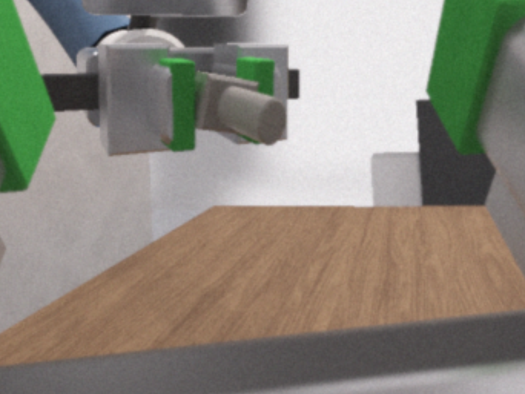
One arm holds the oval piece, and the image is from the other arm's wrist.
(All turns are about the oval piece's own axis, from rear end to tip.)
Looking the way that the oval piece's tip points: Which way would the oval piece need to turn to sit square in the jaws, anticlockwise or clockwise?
clockwise
